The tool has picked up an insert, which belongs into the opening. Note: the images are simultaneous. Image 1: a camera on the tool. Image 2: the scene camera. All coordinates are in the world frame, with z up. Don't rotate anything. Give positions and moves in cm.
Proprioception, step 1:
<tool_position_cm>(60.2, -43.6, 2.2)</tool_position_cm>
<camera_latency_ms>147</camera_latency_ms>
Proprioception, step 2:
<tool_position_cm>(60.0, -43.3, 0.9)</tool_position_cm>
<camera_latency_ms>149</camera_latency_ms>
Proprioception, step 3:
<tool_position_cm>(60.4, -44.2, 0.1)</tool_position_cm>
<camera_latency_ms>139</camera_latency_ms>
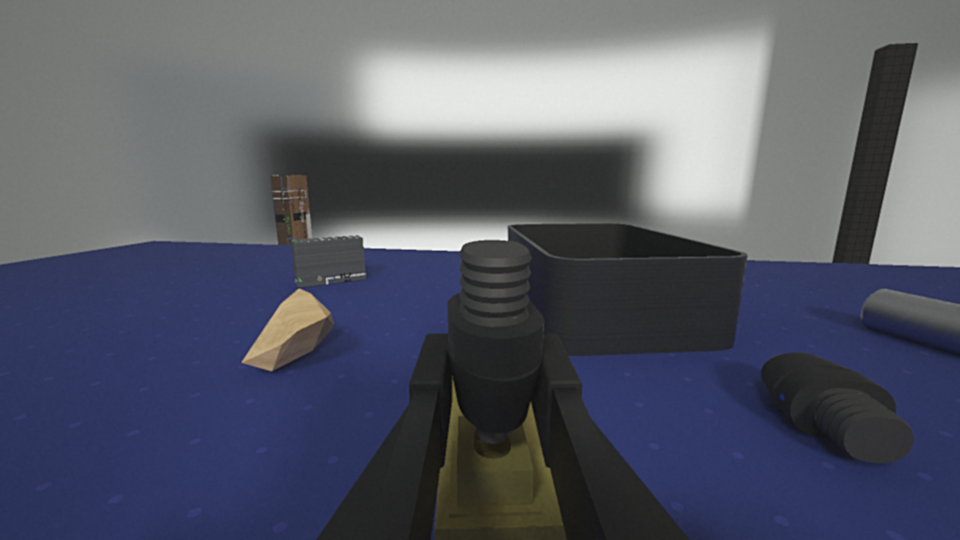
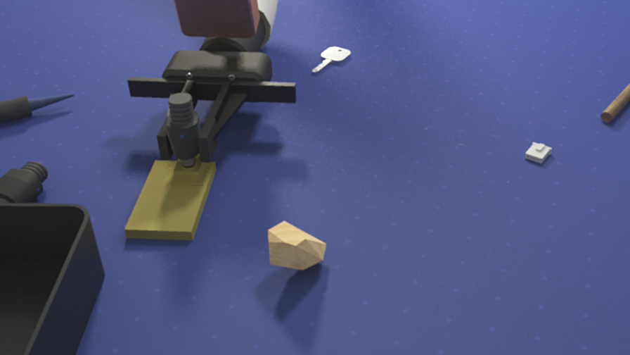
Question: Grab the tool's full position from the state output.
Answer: (60.4, -44.2, 0.1)
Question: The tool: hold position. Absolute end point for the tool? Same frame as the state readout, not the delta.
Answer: (60.4, -44.2, 0.1)
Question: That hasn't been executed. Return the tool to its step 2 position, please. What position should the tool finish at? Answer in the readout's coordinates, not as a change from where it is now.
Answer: (60.0, -43.3, 0.9)
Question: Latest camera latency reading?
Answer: 139 ms
